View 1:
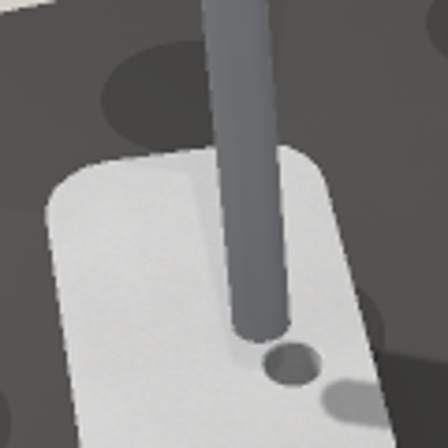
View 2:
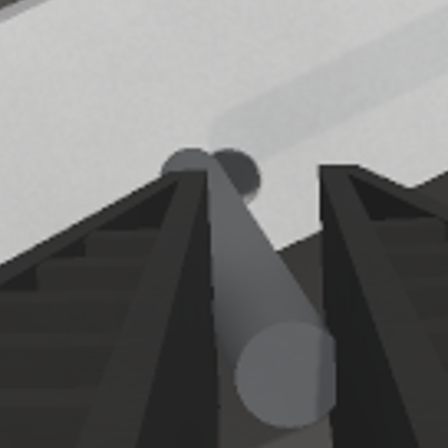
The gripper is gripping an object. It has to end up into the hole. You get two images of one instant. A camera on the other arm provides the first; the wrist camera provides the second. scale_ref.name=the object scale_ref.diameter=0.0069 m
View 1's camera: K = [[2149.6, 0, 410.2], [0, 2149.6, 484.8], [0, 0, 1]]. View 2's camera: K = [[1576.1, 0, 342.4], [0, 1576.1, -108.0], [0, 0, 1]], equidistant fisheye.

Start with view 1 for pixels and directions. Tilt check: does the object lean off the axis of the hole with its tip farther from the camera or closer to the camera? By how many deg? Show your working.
If it were straight, the object would be seen about 43° from end-on
It's seen about 51° from end-on
Its back end leans 51 - 43 = 8° farther from the camera, so its tip points closer to the camera
Final answer: closer, 8°

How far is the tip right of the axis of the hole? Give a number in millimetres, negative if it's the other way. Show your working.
Tip at [261, 324], hole at [293, 362]
Gap along the axis ≈ 10.2 mm
Pushed straight in, it lands at [265, 381]
Its miss has a component of 29.7 px left
Scale that way ≈ 8.12 px/mm
Offset = 29.7 / 8.12 = 3.7 mm
Final answer: -3.7

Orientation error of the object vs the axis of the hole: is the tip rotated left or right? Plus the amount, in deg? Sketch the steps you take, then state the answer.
Tip at [261, 324]
30 mm back along its center line: [243, 112]
If it were straight, that would be at [248, 133]
The difference has a component of 3.9 px left
At about 9.2 px/mm, that's 3.9 / 9.2 = 0.4 mm
Its back end leans asin(0.4 / 30) = 1° that way, so its tip points right
Final answer: right, 1°

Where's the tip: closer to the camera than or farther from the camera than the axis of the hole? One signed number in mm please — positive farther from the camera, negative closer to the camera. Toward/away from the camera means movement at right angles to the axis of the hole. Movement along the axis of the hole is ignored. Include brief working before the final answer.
View 1: tip at [261, 324], hole at [293, 362]
View 2: tip at [191, 179], hole at [228, 182]
Let g be the gap along the axis, d the offset away from view 1's camera, and s the offset to the right in view 1
s ≈ -3.7 mm
In view 1 it looks 4.8 mm out along the axis: 0.67 g + 0.74 d + 0.01 s = 4.8
In view 2 it looks -4.0 mm across the axis (right is positive): 0.93 d + 0.37 s = -4.0
Solving: g = 10.3 mm, d = -2.8 mm
Final answer: -2.8
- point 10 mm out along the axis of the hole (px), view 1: [291, 306]
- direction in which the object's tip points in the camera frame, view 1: [0.02, 0.72, 0.69]
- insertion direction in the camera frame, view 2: [-0.06, -0.04, 1.00]
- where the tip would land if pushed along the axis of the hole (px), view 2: [194, 159]

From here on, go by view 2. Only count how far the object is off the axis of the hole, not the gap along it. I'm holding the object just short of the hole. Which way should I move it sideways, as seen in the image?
Right.

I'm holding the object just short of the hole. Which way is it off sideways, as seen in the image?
Left.
